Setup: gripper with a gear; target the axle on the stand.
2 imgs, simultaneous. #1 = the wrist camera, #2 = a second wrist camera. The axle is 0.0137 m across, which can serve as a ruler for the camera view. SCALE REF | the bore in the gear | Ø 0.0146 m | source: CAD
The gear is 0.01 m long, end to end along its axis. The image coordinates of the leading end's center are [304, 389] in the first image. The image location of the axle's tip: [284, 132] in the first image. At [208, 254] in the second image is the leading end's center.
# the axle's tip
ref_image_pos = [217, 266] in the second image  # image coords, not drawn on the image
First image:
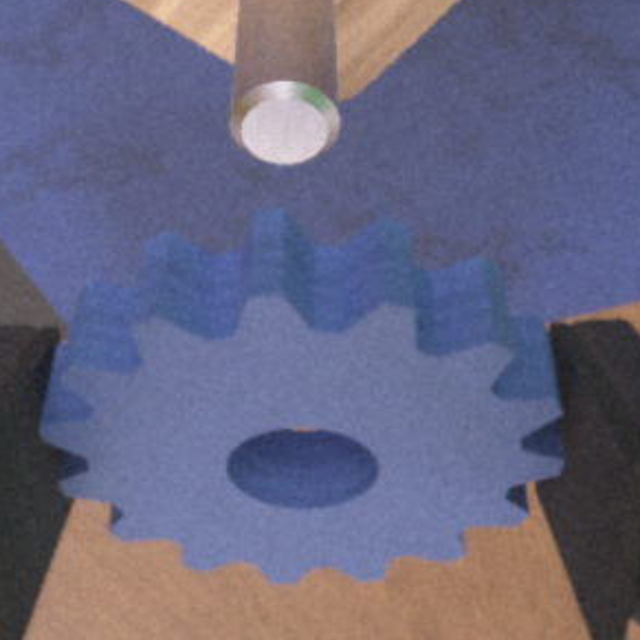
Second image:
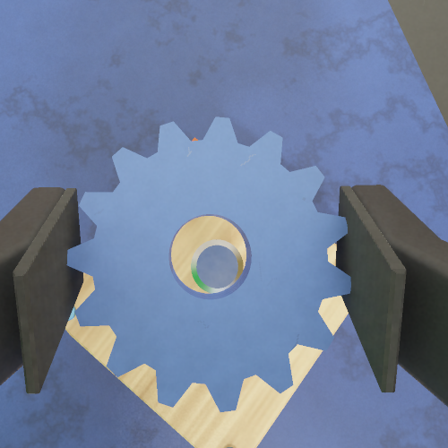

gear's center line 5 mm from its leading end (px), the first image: [303, 429]
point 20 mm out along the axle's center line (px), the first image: [283, 253]
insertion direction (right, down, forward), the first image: [0.00, -0.70, 0.71]
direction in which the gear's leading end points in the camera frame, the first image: [0.03, -0.67, 0.74]
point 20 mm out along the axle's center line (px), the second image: [218, 267]
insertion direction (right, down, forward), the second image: [0.01, 0.26, 0.97]
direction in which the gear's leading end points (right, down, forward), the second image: [-0.01, 0.22, 0.98]
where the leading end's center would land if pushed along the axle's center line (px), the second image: [208, 255]
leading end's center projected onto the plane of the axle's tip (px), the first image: [302, 149]

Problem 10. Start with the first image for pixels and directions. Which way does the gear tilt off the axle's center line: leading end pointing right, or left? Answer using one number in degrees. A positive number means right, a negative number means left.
1

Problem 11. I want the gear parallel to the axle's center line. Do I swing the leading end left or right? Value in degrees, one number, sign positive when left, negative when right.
1

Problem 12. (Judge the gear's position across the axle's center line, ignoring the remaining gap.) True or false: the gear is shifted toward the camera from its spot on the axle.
False

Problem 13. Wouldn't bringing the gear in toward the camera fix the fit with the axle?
Yes

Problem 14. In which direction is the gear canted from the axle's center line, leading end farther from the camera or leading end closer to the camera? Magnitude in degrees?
farther, 2 deg

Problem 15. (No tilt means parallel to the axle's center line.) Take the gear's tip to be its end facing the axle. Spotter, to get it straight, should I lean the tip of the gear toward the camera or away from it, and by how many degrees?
Toward the camera, 2°

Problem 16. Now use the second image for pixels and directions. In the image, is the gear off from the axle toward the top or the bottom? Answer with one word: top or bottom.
top

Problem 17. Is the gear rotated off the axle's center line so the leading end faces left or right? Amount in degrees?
left, 1 deg
